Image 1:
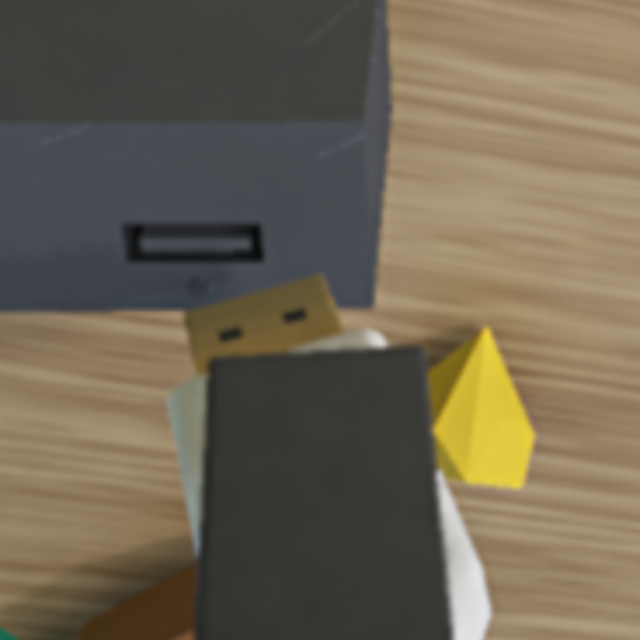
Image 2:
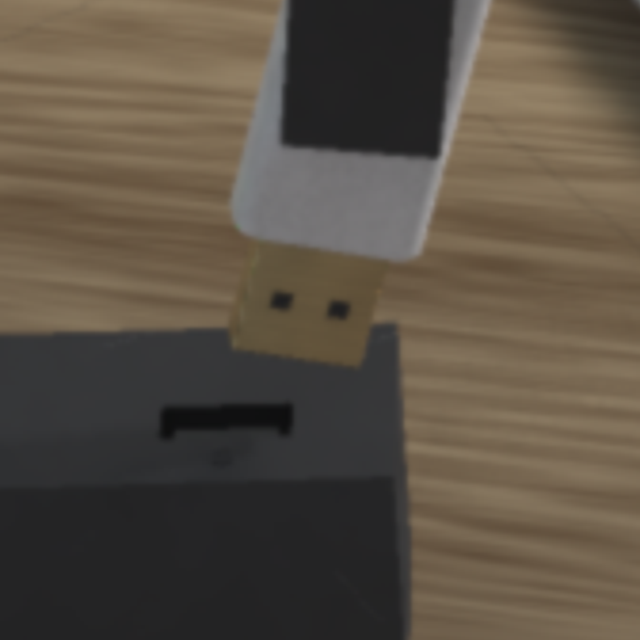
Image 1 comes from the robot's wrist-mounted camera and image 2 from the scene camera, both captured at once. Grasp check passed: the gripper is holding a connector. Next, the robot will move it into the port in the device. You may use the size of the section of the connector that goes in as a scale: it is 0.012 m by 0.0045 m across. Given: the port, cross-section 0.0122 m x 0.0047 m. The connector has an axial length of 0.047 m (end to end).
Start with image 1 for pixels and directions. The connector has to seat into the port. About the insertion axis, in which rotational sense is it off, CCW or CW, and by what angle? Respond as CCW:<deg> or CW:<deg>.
CCW:7
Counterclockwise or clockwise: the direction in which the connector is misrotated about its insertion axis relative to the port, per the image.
counterclockwise
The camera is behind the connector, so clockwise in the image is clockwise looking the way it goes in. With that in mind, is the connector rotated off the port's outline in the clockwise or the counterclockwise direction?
It's rotated off in the counterclockwise direction.
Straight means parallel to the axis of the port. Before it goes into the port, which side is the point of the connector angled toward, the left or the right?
It's angled toward the left.
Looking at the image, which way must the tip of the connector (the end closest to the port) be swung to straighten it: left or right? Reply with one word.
right
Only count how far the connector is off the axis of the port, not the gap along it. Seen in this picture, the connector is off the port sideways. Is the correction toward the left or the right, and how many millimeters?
Toward the left, 6.6 mm
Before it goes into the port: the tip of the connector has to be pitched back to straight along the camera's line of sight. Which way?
Toward the lens
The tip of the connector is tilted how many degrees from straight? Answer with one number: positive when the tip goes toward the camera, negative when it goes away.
-17°
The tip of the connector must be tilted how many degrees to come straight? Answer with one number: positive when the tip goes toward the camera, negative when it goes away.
+17°
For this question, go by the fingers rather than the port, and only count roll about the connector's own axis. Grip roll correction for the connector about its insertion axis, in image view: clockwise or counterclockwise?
clockwise
